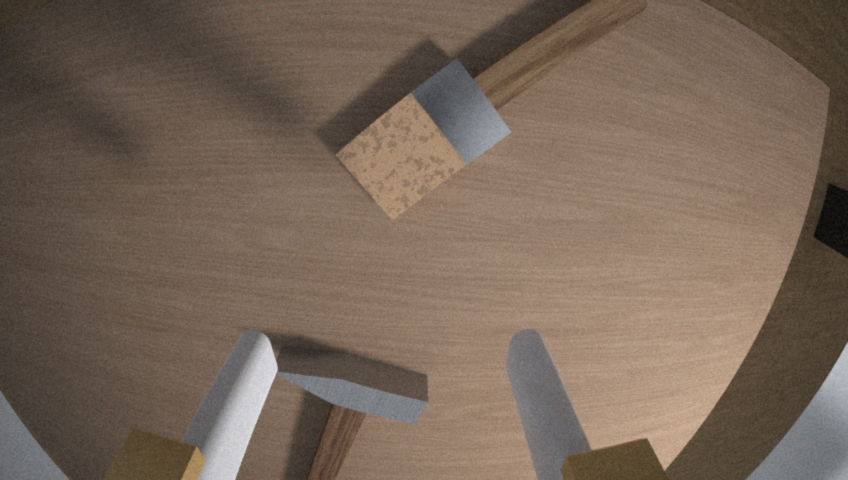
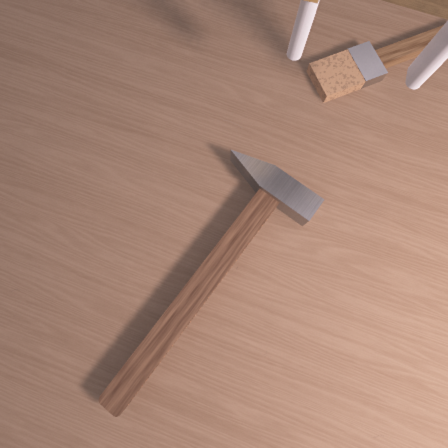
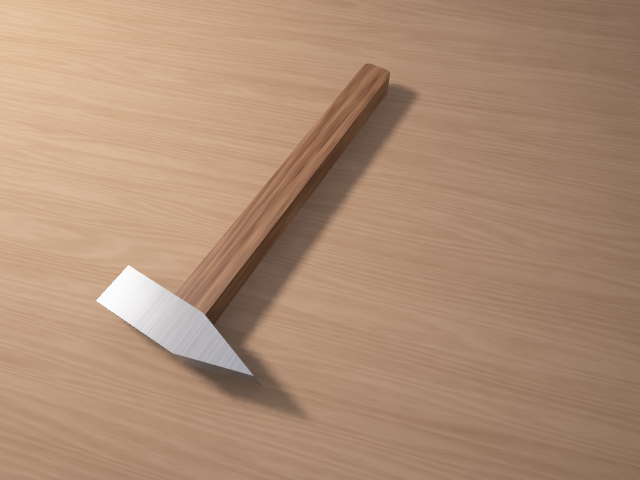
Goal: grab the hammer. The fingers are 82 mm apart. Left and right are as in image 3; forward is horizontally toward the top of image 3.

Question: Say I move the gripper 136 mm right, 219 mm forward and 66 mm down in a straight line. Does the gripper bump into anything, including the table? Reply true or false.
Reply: false
